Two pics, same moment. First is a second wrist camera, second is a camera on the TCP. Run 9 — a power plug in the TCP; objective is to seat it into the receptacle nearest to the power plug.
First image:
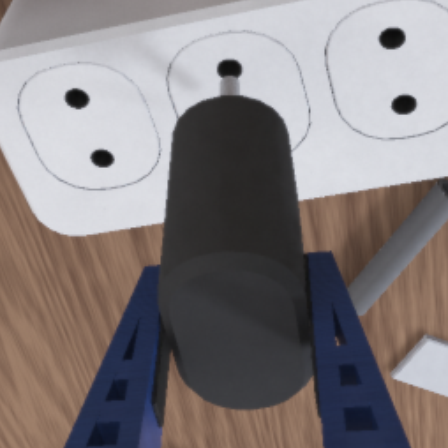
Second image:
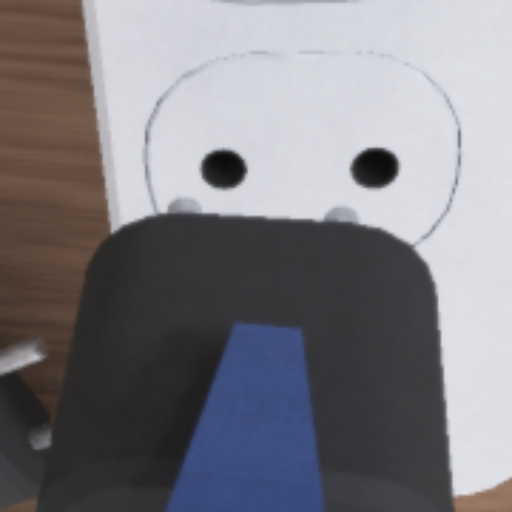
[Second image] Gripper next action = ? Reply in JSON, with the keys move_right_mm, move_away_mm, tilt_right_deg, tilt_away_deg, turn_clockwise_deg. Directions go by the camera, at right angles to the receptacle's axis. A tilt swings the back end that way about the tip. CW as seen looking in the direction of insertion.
{"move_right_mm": 3.7, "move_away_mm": -0.1, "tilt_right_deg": -2, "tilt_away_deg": 1, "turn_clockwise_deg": -6}
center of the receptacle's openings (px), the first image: (239, 101)
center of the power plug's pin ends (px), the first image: (236, 115)
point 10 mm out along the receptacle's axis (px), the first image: (238, 129)
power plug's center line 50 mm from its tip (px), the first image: (238, 313)
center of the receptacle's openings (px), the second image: (298, 169)
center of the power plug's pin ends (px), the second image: (262, 214)
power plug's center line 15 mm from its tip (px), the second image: (257, 291)
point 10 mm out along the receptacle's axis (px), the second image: (293, 216)
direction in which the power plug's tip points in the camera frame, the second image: [0.13, -0.76, 0.64]
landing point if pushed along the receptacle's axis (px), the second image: (268, 167)
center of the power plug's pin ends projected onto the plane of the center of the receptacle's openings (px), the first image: (236, 89)
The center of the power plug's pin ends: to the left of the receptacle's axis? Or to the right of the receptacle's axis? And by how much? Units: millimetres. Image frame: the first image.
left, 1 mm
